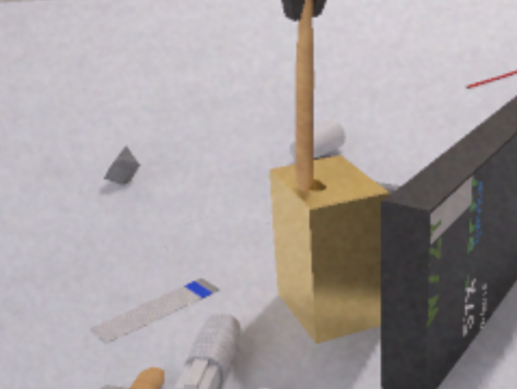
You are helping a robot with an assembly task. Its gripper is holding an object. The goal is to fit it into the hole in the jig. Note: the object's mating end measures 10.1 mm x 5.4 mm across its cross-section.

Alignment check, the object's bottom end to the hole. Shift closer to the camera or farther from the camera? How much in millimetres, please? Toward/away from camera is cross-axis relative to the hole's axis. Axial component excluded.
farther, 2.9 mm
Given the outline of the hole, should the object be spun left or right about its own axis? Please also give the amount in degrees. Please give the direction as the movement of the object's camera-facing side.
Hard to tell from this view: somewhere between 2.0° left and 35.0° right. A closer look or another angle would help.
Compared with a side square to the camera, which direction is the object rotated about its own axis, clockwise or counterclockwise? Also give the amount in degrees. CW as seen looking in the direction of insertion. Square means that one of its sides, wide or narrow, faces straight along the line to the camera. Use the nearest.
Can't tell exactly from this view: somewhere between 3.0° clockwise and 34.0° counterclockwise. I'd look again from closer, or from another side.
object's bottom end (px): [304, 188]
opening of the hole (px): [315, 185]
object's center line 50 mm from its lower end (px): [304, 56]
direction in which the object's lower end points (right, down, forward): [-0.06, 0.90, 0.43]
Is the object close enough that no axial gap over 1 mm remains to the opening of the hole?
yes
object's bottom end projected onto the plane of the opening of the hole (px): [304, 189]
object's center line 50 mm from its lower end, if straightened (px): [299, 56]
